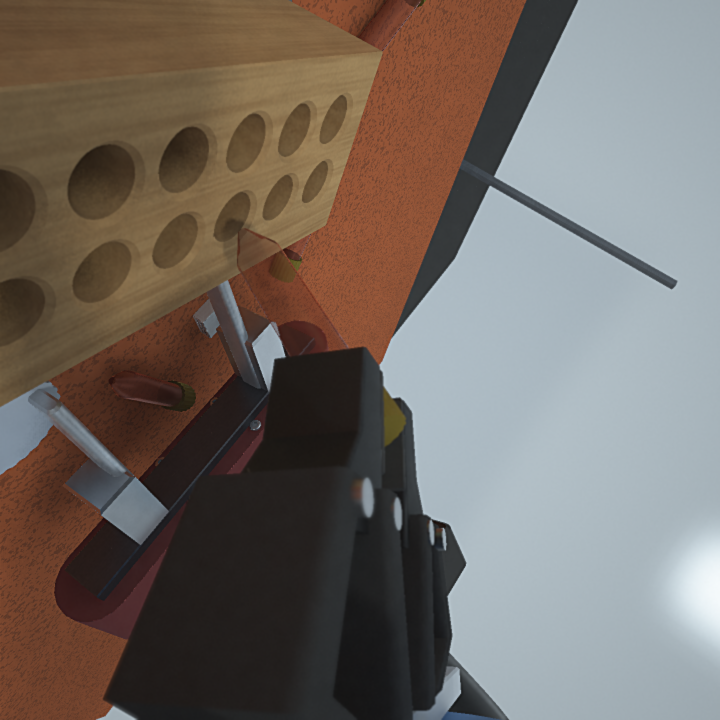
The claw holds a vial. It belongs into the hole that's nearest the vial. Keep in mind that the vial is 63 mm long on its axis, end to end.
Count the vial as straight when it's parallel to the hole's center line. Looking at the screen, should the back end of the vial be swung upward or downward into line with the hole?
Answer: upward
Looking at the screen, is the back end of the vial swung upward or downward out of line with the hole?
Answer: downward
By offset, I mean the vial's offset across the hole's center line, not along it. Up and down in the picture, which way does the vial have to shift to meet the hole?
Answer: Up
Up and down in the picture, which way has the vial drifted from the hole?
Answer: Down
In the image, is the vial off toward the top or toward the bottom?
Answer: Bottom
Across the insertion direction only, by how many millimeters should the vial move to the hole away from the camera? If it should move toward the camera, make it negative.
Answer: +2 mm
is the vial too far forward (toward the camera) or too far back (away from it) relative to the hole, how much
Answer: too far forward, 2 mm
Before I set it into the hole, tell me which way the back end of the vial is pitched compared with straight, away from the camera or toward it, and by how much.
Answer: Toward the camera by 24°
